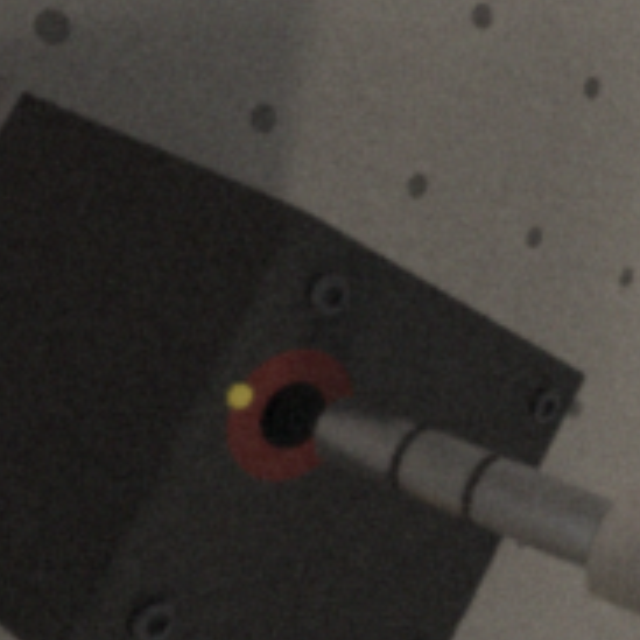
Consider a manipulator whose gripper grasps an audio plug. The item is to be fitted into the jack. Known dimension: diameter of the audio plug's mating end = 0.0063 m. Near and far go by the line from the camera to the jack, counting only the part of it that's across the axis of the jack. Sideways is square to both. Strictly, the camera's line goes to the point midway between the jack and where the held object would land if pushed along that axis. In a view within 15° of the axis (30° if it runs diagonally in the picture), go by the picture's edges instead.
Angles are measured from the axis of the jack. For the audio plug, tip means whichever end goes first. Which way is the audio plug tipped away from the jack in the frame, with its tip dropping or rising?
dropping
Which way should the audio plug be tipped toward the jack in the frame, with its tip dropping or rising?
rising
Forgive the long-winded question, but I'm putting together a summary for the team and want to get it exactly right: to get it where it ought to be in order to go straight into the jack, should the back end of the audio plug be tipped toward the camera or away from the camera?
Toward
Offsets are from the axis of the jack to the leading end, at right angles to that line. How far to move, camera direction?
2.0 mm toward the camera.
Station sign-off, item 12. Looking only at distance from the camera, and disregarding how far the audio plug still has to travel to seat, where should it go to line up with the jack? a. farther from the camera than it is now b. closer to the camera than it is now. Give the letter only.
b
